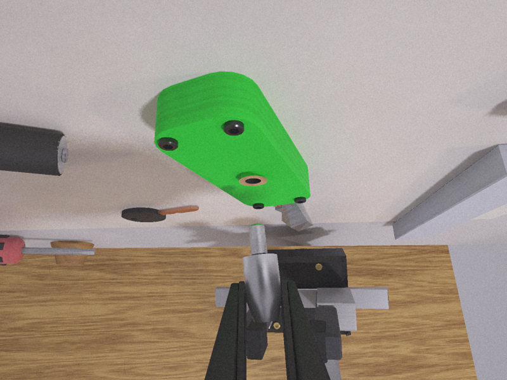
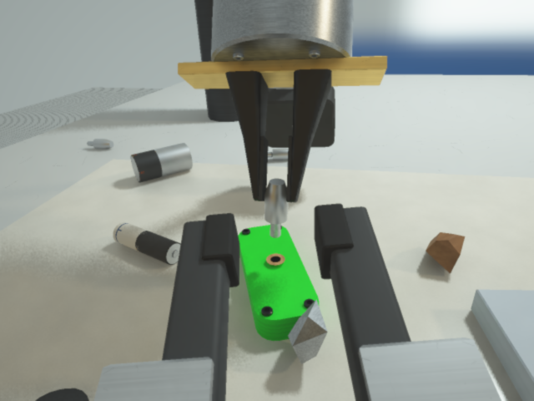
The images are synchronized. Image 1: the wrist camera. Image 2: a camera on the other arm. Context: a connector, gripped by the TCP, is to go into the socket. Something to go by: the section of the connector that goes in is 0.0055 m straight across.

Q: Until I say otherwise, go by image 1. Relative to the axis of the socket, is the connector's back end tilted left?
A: no

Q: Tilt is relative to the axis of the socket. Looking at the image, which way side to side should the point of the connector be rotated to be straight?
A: Right

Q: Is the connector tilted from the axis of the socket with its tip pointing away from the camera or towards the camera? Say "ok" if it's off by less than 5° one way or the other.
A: ok
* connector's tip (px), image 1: (256, 224)
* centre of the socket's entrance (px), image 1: (253, 181)
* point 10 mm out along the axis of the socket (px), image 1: (254, 207)
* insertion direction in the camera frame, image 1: [-0.03, -0.95, 0.31]
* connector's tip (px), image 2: (275, 236)
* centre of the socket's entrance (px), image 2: (275, 259)
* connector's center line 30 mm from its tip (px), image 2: (277, 184)
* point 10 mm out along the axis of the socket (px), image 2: (274, 244)
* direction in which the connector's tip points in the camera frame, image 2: [-0.02, 0.88, 0.48]
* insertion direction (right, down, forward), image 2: [0.05, 0.88, 0.47]
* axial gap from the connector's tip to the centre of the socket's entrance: 1.57 cm
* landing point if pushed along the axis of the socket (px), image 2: (276, 260)
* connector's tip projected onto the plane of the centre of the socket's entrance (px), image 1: (254, 182)
